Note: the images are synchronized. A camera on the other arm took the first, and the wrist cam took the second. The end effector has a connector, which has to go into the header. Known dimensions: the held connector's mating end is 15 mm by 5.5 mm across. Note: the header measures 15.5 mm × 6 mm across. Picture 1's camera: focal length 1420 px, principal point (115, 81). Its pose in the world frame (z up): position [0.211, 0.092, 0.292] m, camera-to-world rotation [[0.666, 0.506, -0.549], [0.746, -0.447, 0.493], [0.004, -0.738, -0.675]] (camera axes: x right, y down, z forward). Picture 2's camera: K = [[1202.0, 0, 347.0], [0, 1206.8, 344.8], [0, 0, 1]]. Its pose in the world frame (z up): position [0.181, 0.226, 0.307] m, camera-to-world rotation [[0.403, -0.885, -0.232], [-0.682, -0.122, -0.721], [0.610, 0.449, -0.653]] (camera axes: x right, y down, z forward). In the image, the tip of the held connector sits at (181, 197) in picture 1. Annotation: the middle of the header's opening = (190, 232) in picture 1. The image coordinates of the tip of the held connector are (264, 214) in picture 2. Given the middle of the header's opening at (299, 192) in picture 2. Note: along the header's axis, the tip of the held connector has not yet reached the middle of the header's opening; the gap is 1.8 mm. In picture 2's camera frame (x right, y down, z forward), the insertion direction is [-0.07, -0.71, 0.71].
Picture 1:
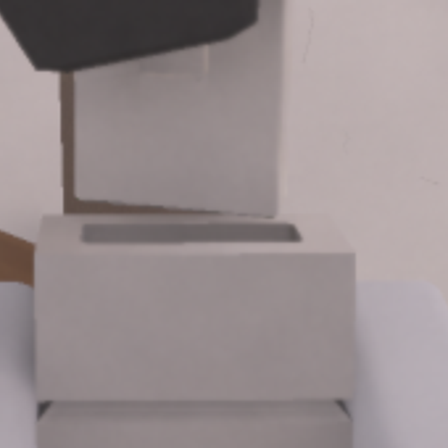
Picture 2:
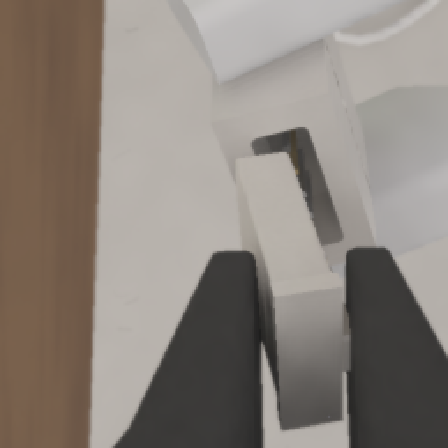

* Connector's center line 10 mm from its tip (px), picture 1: (183, 67)
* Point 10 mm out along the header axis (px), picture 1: (190, 93)
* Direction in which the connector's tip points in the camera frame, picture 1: [0.00, 0.96, 0.29]
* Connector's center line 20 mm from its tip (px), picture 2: (304, 340)
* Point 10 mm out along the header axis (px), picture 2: (303, 255)
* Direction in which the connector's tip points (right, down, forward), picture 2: [-0.23, -0.66, 0.72]
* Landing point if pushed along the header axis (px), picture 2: (264, 204)
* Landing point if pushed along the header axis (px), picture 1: (181, 220)
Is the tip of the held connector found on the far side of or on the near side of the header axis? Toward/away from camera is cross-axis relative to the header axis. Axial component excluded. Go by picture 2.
Far side
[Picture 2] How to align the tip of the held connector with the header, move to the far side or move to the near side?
Near side
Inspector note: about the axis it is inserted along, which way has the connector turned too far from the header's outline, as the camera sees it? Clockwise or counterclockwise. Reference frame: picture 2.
clockwise
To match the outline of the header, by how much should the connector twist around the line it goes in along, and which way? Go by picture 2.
Anticlockwise, 14°.
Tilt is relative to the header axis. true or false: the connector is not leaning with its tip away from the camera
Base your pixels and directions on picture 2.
false
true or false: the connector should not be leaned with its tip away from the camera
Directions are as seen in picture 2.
true
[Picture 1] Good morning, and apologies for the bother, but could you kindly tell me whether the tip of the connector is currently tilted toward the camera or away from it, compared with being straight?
Away
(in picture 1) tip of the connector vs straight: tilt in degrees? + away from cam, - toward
+10°
